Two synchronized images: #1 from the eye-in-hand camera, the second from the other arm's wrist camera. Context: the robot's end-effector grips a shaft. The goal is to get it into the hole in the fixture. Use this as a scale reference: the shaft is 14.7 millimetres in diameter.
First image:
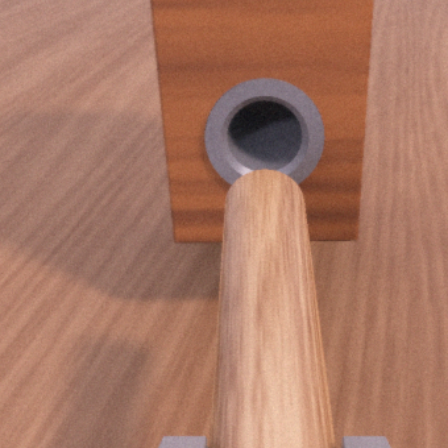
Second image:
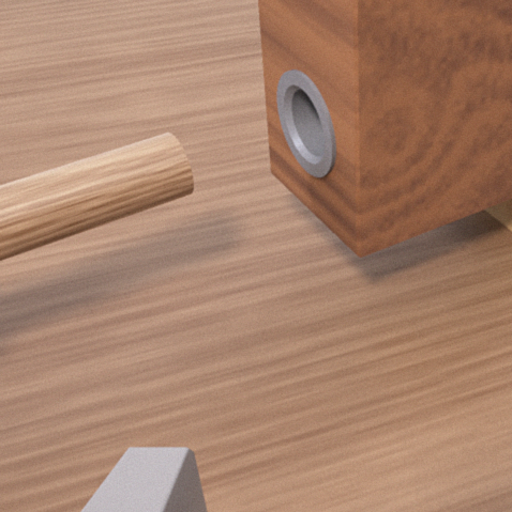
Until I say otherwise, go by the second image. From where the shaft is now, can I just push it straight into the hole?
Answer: Yes. It's lined up and straight, so slide it straight in.
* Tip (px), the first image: (264, 206)
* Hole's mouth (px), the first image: (264, 139)
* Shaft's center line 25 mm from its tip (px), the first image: (266, 281)
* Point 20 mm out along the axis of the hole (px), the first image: (264, 177)
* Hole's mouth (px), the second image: (303, 124)
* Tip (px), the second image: (178, 163)
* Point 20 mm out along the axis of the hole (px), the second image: (228, 148)
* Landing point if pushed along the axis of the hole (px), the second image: (303, 125)
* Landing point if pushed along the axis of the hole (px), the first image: (264, 140)
